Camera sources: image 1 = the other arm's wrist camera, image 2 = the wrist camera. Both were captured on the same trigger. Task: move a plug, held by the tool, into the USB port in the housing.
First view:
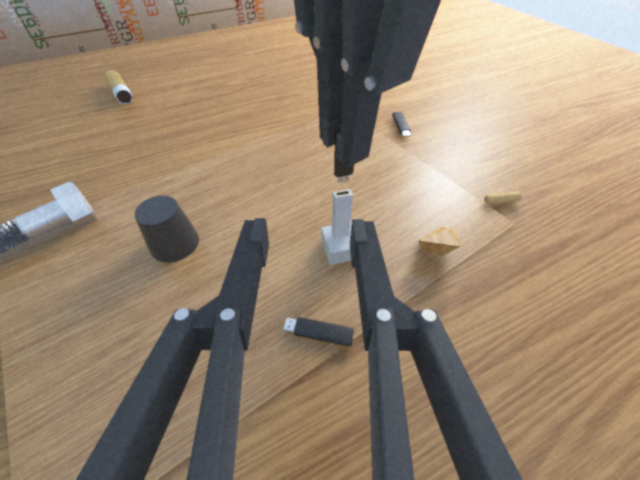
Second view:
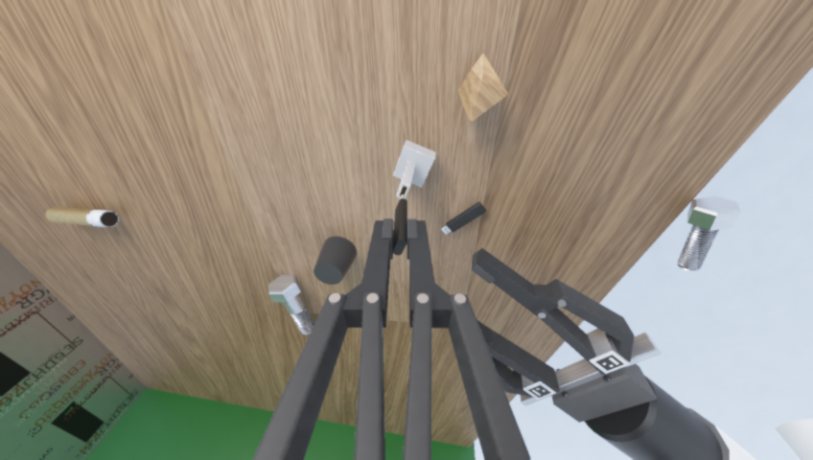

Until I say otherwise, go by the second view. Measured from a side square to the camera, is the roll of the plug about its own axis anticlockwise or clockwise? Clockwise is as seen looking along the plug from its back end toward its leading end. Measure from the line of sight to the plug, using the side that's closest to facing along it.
clockwise
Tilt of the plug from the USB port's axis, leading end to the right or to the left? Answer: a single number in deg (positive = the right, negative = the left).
-8
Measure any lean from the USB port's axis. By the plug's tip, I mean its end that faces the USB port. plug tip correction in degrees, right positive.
8
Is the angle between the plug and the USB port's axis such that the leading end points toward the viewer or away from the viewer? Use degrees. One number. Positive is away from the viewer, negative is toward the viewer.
-3
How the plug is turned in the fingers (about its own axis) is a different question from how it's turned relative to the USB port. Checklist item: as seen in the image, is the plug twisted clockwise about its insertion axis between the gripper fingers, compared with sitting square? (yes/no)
Yes
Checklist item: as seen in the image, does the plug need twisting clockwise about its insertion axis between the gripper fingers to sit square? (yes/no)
No
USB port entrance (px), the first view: (342, 193)
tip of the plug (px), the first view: (343, 181)
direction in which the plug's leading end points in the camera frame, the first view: [0.02, 0.52, 0.85]
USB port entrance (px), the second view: (403, 191)
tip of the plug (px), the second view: (401, 199)
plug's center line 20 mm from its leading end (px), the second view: (400, 218)
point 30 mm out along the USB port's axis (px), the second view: (396, 215)
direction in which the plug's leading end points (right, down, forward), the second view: [0.00, -0.67, 0.74]
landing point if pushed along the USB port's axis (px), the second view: (403, 192)
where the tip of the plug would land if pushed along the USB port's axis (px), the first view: (342, 193)
